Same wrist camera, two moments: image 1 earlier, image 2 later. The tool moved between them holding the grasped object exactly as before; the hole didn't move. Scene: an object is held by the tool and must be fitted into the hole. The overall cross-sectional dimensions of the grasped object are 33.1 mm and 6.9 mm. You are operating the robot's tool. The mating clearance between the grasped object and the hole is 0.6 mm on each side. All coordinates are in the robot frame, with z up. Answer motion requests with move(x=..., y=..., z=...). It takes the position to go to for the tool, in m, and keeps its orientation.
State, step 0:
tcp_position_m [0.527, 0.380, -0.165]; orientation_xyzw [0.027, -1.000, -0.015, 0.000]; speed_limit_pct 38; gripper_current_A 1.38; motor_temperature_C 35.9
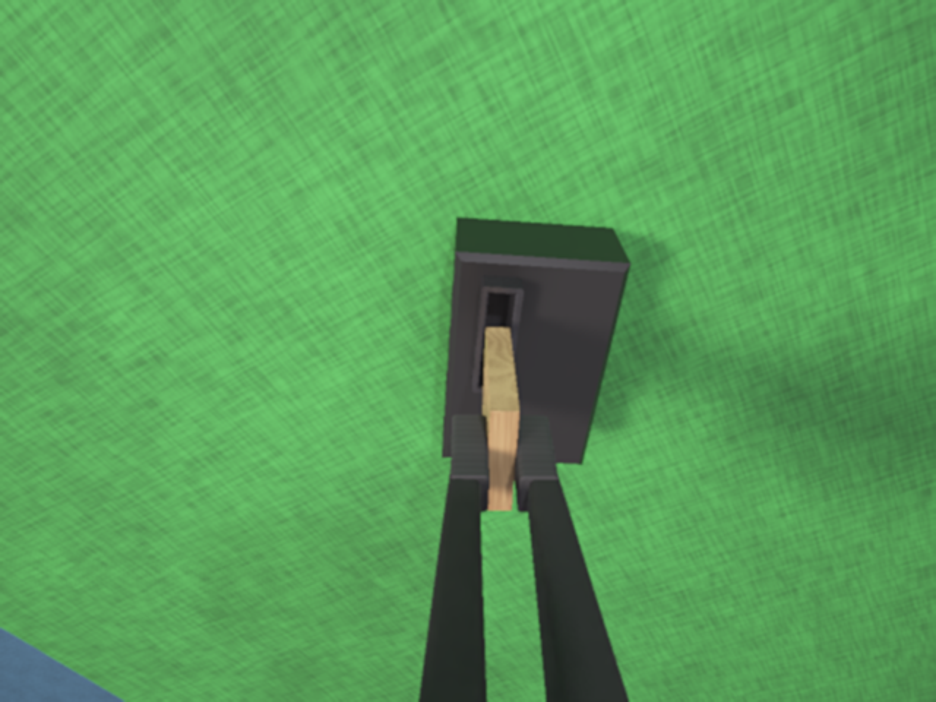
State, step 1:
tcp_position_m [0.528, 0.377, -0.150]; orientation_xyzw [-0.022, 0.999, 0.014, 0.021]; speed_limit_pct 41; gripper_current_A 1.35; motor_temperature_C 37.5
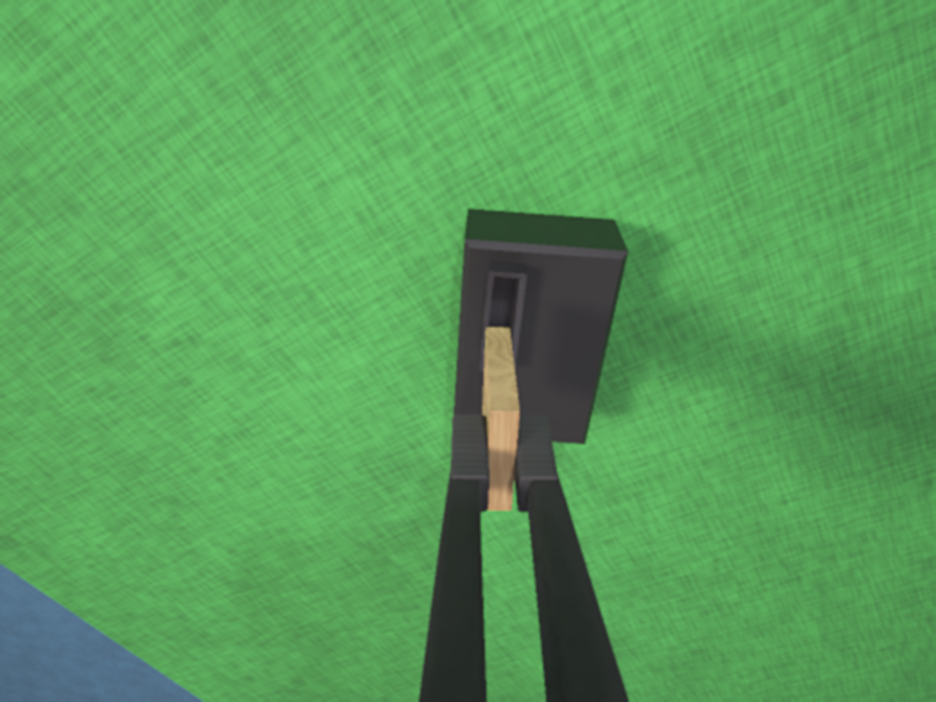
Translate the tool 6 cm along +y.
move(x=0.528, y=0.437, z=-0.150)
